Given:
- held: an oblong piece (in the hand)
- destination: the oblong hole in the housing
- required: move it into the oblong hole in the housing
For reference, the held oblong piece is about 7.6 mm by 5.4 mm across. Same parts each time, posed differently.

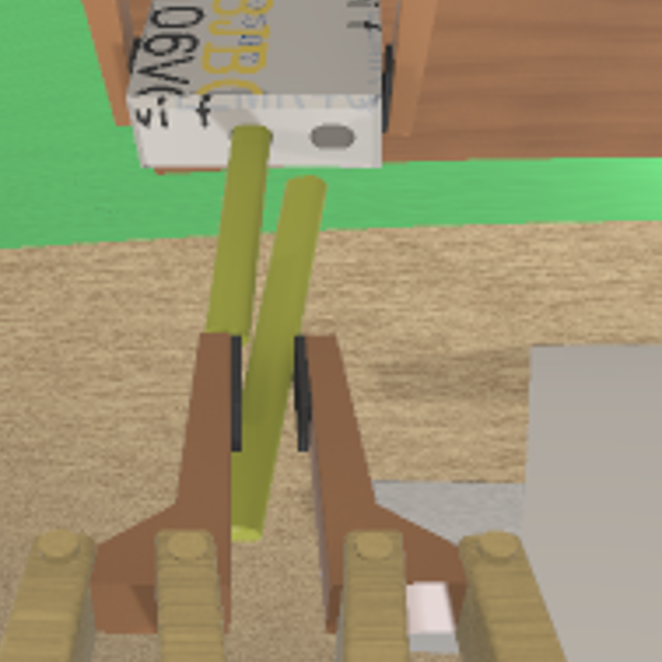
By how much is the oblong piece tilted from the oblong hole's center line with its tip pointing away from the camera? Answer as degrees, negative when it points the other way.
-7
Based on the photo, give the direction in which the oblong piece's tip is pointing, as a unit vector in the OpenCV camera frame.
[0.19, -0.87, 0.45]
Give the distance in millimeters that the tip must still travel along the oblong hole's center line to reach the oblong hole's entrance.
17.6 mm

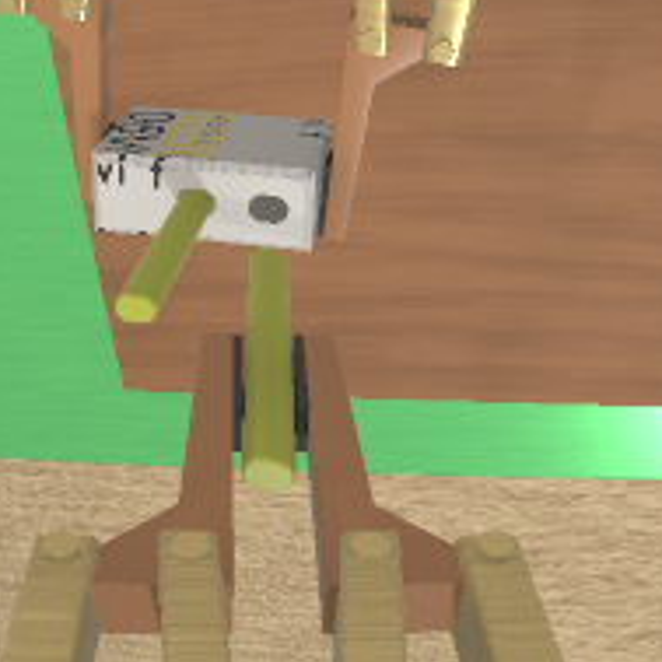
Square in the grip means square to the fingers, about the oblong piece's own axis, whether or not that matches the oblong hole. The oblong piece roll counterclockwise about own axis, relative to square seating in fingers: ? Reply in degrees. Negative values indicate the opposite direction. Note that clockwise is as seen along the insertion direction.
-19
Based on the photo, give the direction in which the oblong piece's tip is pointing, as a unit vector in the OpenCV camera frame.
[0.03, -0.53, 0.85]
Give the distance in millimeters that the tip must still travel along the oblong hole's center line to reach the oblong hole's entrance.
25.0 mm

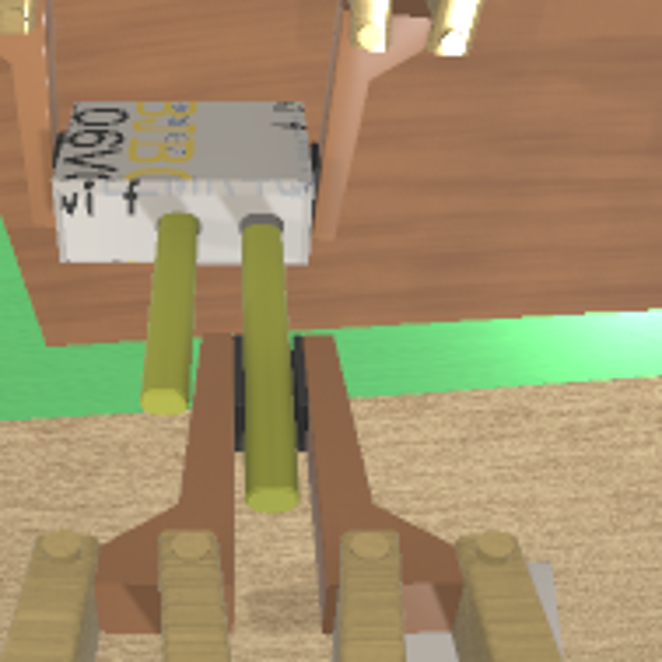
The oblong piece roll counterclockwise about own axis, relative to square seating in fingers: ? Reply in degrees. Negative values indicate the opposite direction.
0
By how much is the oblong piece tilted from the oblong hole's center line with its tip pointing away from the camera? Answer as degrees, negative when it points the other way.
0
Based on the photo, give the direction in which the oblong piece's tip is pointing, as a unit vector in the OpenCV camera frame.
[0.00, -0.66, 0.75]
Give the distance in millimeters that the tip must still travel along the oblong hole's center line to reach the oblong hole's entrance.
2.6 mm

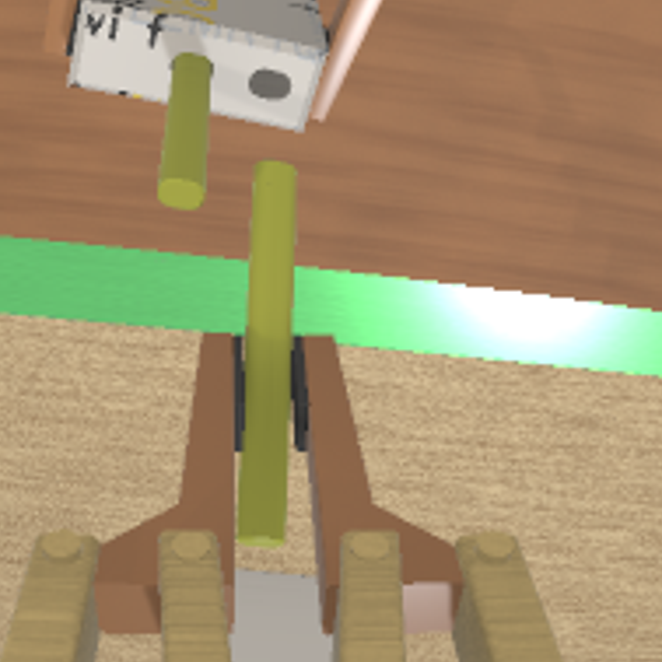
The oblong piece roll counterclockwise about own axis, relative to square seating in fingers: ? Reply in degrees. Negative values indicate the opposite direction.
-16
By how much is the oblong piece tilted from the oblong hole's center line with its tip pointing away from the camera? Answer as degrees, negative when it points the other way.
-28
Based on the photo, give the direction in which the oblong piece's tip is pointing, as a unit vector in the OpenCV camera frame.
[0.05, -0.93, 0.36]
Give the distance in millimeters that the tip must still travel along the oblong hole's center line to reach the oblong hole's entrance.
29.4 mm

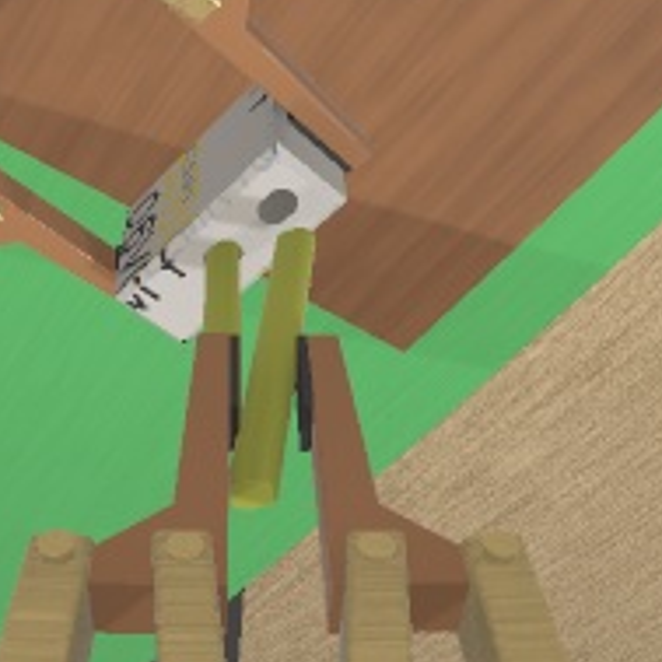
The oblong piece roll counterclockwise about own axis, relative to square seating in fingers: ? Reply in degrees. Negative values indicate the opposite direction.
26
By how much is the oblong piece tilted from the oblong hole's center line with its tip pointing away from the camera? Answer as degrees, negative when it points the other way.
2
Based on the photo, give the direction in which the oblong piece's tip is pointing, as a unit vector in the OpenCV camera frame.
[0.14, -0.63, 0.76]
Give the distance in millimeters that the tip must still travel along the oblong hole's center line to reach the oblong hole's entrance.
7.0 mm

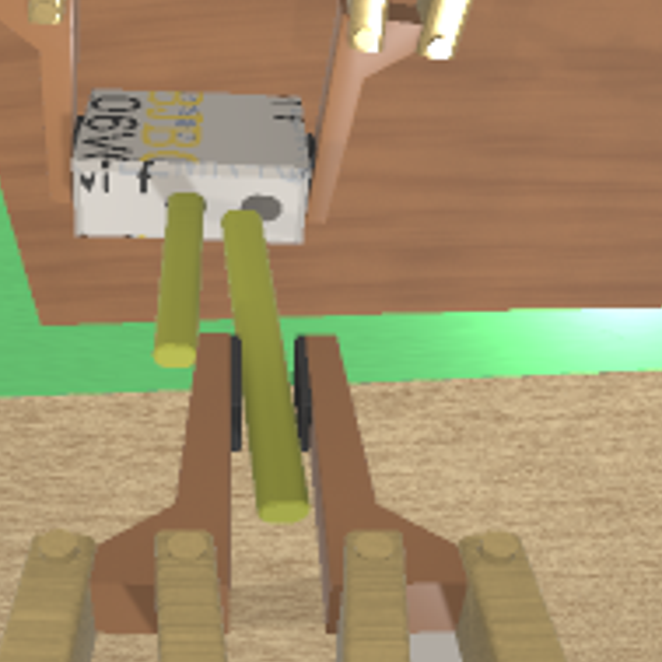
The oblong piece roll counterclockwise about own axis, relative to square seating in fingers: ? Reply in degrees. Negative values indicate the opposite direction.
-6
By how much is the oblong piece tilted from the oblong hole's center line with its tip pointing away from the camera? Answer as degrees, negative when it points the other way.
-6
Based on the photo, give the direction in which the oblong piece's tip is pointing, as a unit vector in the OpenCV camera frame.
[-0.09, -0.73, 0.68]
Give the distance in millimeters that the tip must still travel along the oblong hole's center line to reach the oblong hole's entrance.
21.5 mm
